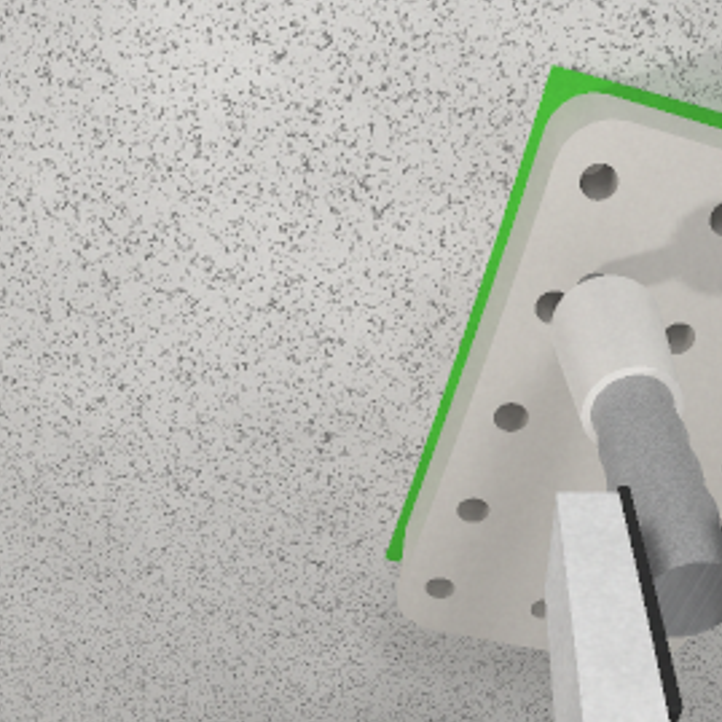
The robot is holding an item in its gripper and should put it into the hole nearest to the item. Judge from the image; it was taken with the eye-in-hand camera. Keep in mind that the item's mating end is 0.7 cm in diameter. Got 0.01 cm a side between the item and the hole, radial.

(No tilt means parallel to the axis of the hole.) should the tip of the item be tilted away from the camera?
no

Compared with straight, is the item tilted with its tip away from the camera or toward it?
It's tilted with its tip away from the camera.

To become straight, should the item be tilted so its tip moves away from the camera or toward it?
It should be tilted so its tip moves toward the camera.

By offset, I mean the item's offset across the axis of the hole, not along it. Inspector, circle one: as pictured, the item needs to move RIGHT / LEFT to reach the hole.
Left

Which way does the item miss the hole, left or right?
right

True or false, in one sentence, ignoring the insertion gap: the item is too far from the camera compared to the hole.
False, it is not too far from the camera.

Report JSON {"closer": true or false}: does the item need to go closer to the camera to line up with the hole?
{"closer": false}
